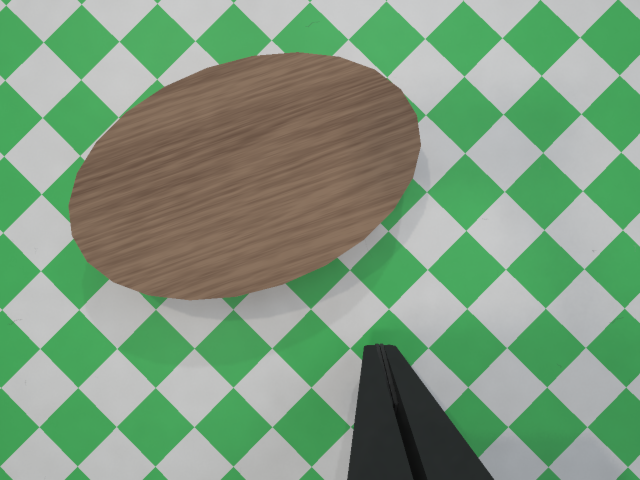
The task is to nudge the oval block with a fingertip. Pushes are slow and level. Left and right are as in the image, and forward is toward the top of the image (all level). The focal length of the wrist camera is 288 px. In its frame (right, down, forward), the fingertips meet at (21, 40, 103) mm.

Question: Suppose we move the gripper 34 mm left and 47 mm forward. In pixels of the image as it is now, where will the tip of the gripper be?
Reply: (283, 219)

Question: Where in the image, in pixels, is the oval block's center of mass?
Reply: (249, 180)

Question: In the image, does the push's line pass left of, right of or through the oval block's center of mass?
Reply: Through it

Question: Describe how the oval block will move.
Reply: It slides along with almost no turn.
